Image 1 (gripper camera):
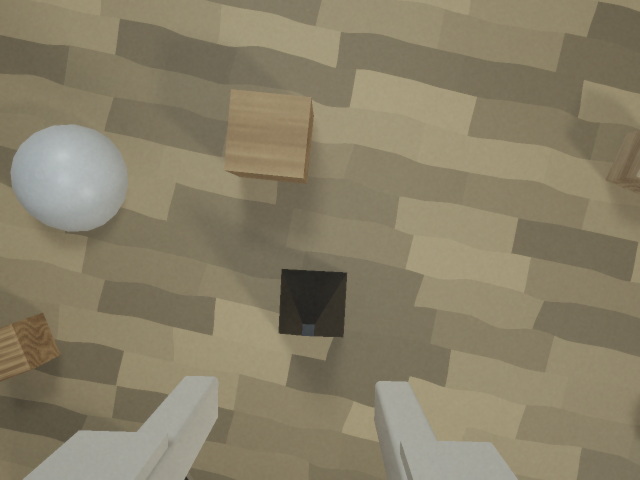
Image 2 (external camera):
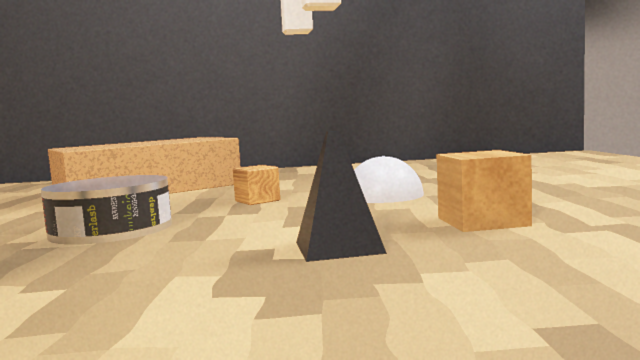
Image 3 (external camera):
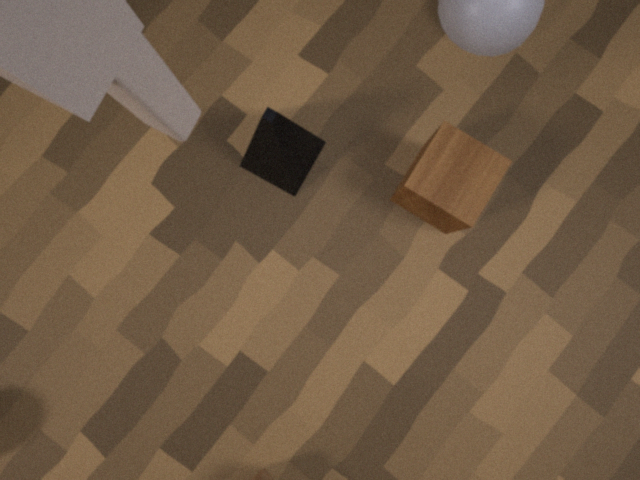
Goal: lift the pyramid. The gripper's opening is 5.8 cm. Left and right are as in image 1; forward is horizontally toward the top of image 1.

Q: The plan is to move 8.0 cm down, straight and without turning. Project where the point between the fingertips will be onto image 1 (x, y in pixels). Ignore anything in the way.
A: (306, 337)

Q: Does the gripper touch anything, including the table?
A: No.

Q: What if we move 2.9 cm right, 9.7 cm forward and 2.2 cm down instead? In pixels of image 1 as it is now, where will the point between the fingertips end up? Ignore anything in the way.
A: (369, 145)

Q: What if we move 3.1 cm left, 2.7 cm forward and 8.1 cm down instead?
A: (251, 289)

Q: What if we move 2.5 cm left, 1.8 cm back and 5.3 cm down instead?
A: (254, 387)

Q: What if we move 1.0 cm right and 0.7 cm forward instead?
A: (323, 380)
